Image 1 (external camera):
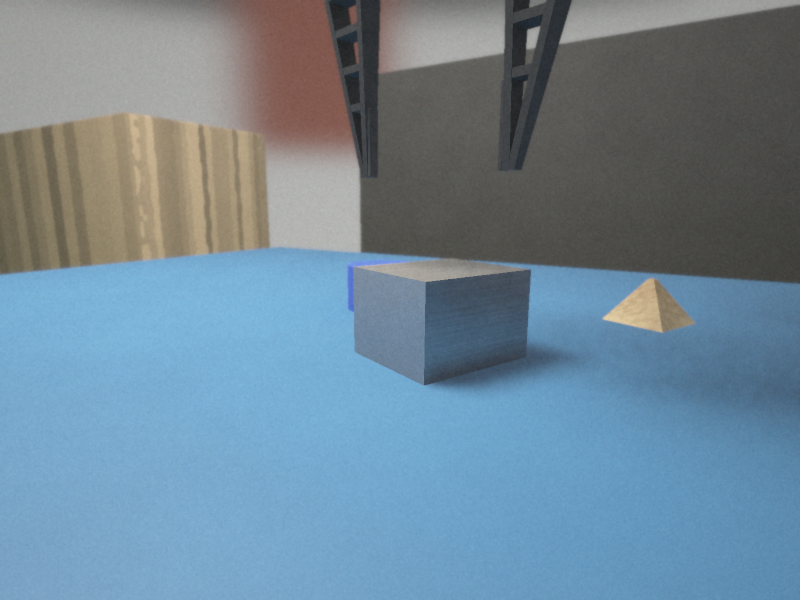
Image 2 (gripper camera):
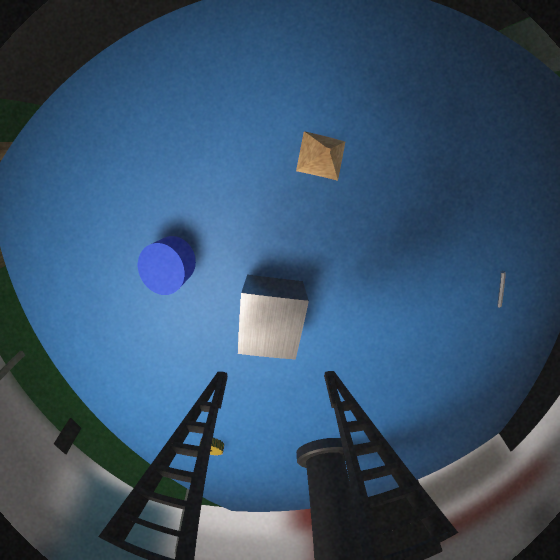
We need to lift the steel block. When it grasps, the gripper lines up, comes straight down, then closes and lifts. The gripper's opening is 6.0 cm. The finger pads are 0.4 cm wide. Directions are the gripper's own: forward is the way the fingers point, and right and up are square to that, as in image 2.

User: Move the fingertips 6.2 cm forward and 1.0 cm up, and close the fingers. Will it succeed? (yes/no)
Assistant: yes

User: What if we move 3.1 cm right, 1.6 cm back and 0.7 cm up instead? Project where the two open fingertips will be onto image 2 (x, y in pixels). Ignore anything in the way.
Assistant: [277, 387] and [381, 379]

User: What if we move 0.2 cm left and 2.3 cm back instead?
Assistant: [217, 402] and [327, 402]

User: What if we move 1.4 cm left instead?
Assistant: [206, 372] and [302, 374]

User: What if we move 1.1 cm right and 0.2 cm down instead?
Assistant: [245, 377] and [340, 374]
